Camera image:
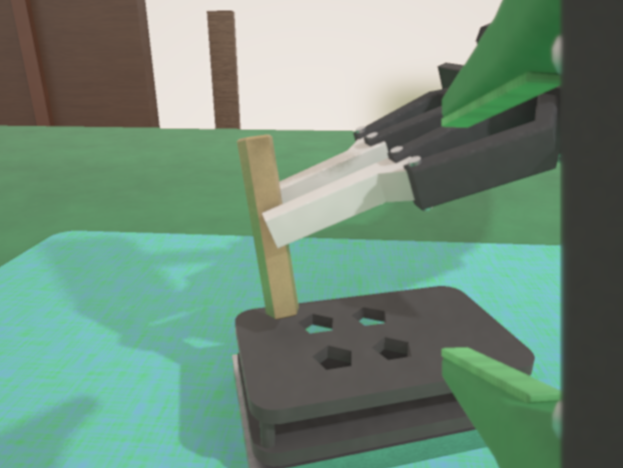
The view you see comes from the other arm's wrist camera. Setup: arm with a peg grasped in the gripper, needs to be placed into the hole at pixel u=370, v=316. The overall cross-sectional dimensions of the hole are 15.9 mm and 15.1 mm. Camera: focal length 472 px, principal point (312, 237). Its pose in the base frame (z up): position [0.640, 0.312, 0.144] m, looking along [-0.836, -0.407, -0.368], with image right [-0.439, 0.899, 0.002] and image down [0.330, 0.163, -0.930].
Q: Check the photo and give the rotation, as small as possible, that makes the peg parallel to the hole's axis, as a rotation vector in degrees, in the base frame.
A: [-12, 6, 0]
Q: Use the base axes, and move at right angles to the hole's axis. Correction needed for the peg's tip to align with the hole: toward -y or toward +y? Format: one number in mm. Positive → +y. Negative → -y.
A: 28
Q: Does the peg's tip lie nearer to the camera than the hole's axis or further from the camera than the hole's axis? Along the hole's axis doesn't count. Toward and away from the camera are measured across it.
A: Nearer
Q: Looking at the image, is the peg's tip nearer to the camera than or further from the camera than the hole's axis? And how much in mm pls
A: Nearer, 14 mm
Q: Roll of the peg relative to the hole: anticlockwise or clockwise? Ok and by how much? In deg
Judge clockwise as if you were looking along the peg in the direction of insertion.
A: 0°
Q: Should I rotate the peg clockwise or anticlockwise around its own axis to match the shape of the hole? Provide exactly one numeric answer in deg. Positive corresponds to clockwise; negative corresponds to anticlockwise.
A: 0
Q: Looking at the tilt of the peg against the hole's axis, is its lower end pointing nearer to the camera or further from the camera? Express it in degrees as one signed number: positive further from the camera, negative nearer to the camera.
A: -10
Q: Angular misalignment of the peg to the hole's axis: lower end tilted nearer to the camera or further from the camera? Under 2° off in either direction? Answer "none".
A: Nearer
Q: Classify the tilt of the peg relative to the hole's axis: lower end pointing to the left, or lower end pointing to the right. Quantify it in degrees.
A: Right, 9°
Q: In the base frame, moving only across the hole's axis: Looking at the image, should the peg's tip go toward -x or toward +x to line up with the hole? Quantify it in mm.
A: -x, 27 mm
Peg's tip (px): (283, 313)
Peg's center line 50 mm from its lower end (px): (264, 194)
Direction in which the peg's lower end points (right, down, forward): [0.14, 0.97, 0.19]
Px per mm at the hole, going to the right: 2.3
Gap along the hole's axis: 8 mm
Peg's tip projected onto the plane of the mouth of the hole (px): (284, 331)
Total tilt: 13°
